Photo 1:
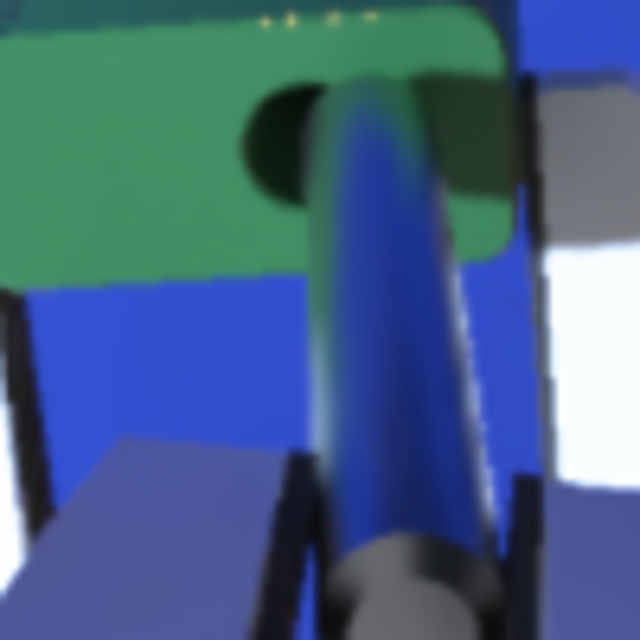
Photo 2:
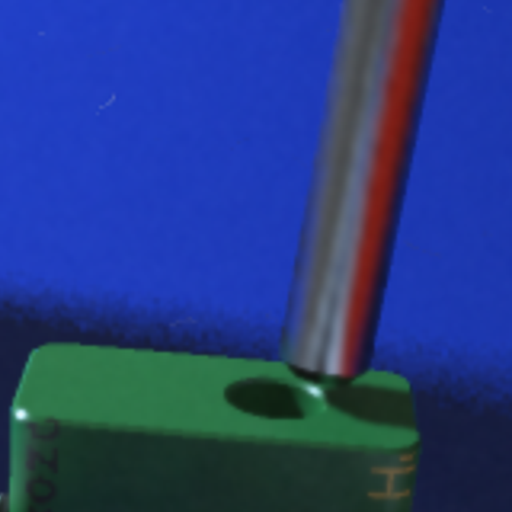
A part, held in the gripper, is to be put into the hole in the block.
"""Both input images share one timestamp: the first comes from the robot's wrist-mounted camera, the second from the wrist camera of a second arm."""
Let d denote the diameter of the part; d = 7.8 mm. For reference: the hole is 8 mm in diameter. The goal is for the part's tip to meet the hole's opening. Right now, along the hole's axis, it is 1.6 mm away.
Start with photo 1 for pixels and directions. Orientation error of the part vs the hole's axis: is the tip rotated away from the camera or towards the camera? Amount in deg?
7.7° away

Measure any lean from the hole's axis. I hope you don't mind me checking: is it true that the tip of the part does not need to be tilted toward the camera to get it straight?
No

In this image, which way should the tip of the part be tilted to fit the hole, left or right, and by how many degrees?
Right, 2.9 degrees

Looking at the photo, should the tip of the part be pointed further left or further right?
It should be pointed further right.

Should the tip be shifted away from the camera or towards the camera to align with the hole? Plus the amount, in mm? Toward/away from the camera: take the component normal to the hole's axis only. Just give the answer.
2.2 mm away

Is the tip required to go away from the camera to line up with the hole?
Yes

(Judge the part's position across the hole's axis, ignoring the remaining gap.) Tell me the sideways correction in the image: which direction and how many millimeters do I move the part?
Left, 3.2 mm

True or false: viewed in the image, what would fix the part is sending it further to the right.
False

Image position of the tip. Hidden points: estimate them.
[370, 132]

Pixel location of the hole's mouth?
[314, 149]

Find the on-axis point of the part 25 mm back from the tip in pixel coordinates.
[382, 267]

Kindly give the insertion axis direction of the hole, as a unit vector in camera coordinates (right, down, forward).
[0.04, -0.52, 0.85]

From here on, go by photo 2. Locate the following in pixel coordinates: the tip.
[320, 376]

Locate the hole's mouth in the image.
[275, 397]

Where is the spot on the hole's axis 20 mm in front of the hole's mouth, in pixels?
[300, 159]

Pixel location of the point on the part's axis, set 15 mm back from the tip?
[355, 197]

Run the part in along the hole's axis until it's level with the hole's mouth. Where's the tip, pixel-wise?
[318, 394]

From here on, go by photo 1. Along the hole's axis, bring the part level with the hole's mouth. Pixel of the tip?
[372, 121]

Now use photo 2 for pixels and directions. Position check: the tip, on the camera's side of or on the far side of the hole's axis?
Far side
